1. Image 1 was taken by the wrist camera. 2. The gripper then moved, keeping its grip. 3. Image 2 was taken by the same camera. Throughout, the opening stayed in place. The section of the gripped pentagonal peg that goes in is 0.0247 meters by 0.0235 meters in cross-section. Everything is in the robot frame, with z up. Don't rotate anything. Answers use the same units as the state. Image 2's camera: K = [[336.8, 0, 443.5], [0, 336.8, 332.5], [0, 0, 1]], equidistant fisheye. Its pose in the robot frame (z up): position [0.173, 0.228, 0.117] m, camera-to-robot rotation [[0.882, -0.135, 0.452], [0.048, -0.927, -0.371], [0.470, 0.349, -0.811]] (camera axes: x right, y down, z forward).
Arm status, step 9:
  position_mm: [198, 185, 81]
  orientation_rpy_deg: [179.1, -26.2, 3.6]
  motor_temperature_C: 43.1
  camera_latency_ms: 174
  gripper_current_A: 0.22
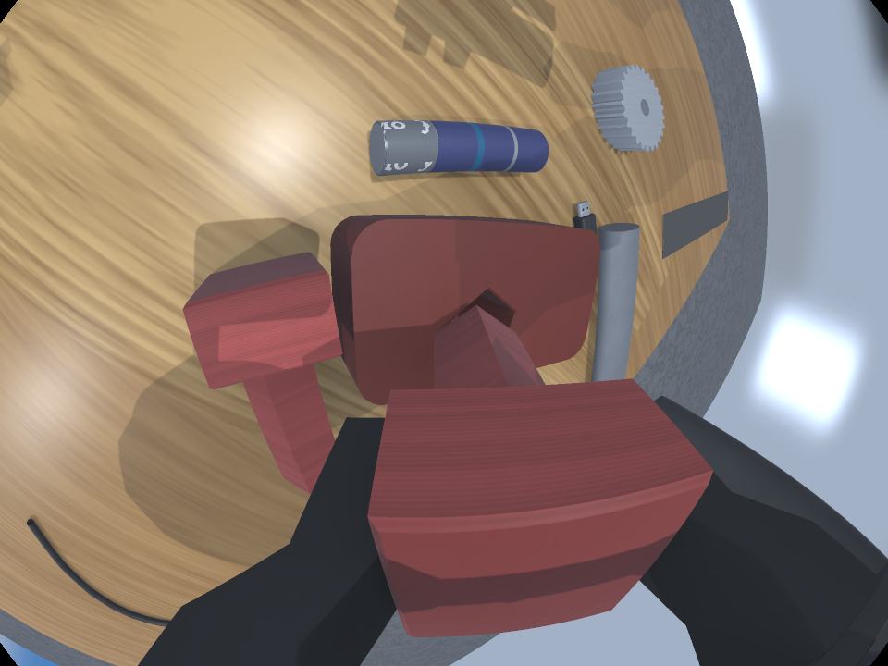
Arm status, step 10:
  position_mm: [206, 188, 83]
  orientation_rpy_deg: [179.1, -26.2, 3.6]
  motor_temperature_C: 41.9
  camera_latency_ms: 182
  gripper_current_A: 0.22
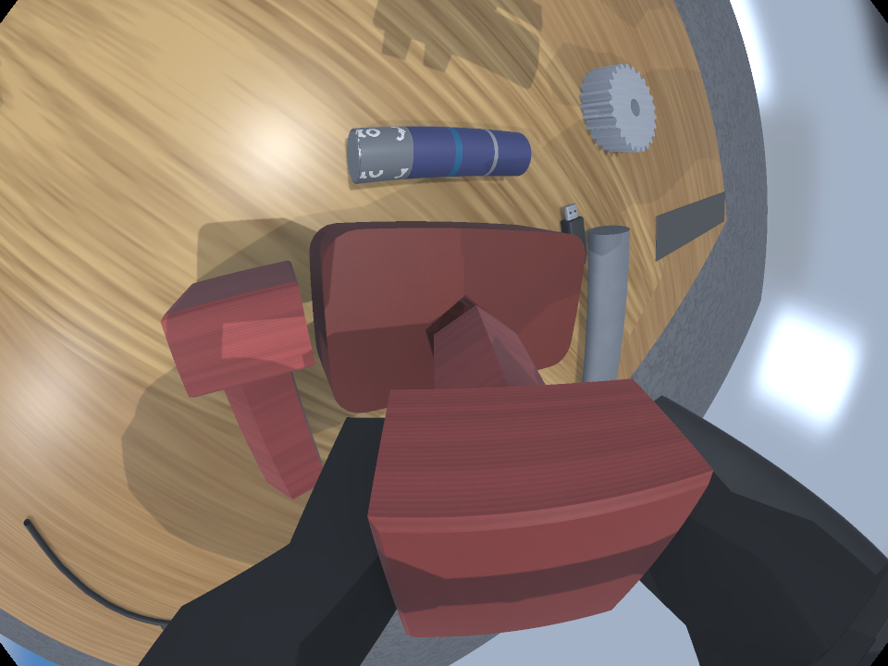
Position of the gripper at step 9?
[198, 185, 81]

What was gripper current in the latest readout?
0.22 A

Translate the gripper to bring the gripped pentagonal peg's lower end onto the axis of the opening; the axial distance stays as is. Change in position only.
[0, 0, 0]
